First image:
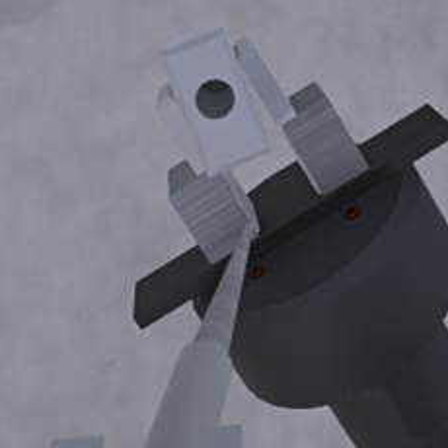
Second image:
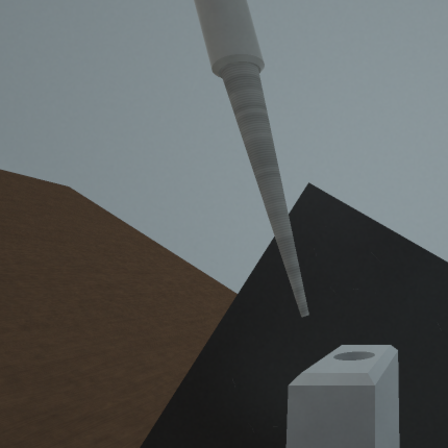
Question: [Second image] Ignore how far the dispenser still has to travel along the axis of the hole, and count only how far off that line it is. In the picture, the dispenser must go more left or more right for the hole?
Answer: More right
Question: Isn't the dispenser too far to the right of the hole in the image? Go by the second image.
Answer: No
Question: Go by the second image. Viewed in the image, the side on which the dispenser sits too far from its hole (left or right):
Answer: Left
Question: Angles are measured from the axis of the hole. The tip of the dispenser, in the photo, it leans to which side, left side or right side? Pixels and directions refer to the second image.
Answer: right
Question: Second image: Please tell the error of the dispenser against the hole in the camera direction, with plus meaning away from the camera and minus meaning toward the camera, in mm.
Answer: -27.8 mm
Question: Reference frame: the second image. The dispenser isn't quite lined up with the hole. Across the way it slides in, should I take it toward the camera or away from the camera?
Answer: away
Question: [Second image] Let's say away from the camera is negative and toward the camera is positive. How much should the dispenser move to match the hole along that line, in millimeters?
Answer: -27.8 mm
